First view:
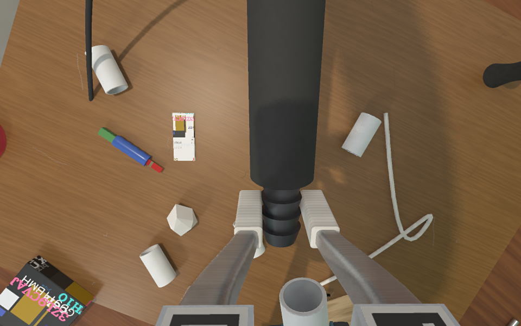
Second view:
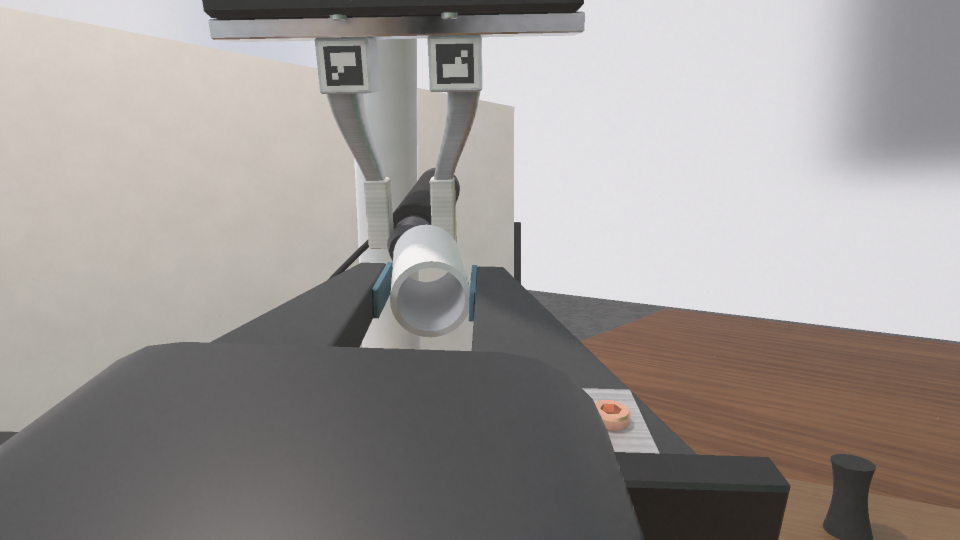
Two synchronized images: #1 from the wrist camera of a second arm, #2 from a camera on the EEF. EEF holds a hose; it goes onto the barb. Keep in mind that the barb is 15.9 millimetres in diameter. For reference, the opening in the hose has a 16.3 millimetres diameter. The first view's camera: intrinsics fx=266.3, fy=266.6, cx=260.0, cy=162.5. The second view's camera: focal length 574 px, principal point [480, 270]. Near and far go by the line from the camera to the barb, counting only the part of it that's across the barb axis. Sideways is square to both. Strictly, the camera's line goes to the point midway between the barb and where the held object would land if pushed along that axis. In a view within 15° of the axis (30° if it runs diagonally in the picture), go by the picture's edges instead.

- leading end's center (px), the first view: [302, 294]
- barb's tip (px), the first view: [280, 237]
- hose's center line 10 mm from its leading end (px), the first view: [304, 312]
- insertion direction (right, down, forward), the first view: [0.00, -0.94, -0.33]
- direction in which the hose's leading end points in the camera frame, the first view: [-0.14, -0.93, -0.35]
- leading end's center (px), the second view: [426, 256]
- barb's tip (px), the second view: [407, 251]
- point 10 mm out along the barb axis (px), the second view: [402, 259]
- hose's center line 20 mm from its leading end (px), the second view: [428, 278]
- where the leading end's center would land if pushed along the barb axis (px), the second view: [433, 236]
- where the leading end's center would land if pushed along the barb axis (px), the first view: [305, 245]

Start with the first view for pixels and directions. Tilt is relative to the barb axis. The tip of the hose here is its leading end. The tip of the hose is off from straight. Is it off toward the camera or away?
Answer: toward

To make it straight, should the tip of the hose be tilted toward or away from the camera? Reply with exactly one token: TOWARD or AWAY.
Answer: AWAY

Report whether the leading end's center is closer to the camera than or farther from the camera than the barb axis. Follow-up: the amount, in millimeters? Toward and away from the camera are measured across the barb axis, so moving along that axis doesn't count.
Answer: 3.8 mm closer

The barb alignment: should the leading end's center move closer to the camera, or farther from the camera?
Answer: farther

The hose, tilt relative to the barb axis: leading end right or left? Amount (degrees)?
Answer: 7.5° left

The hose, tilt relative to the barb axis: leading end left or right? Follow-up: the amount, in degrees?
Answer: 7.5° left

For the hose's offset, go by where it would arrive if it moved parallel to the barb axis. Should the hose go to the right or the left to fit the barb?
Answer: It should go to the left.
